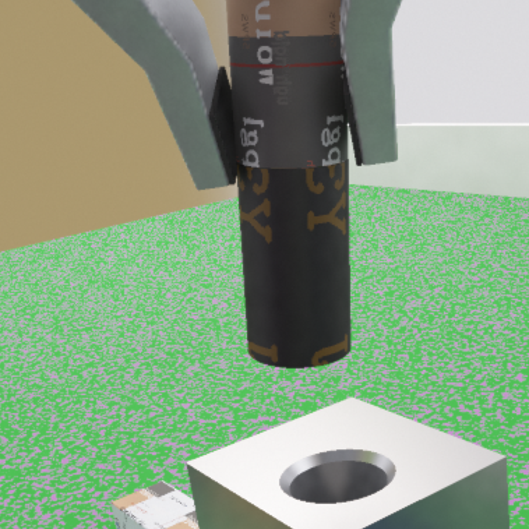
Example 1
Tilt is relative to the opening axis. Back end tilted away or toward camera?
toward

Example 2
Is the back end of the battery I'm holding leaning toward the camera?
Yes.

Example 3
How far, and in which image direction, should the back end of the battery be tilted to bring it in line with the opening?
5° to the left

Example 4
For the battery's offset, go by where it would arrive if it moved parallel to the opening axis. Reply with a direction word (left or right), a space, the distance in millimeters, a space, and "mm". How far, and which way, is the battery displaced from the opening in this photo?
left 4.5 mm

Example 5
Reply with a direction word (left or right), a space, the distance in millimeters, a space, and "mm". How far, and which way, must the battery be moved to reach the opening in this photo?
right 4.5 mm

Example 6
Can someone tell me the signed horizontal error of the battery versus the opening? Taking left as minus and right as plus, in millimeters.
-4.5 mm
